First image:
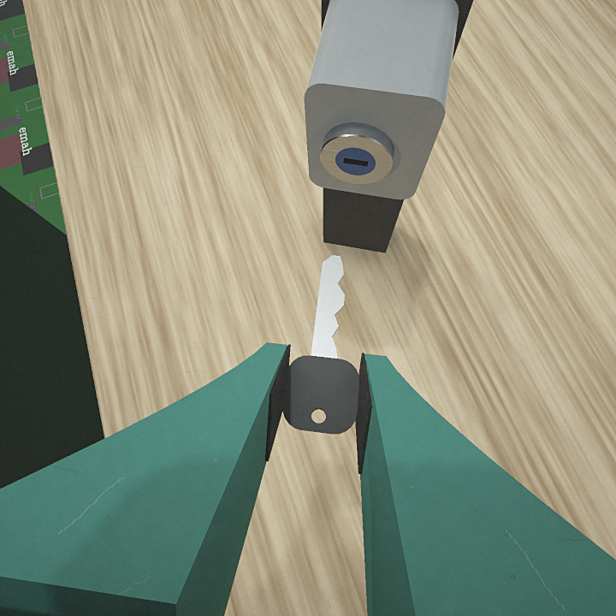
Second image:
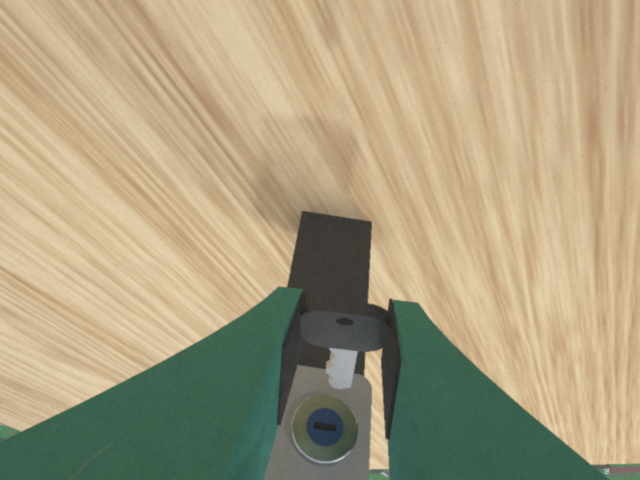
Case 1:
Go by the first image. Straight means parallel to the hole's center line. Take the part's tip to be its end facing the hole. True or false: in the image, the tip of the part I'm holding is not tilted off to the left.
False
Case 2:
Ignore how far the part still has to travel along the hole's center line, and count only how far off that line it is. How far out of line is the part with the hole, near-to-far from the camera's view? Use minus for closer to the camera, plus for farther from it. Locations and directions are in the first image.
+0.8 mm
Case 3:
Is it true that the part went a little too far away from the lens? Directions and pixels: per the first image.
Yes
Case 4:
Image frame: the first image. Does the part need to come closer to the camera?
Yes.
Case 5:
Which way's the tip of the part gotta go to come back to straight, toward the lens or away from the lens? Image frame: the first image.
Toward
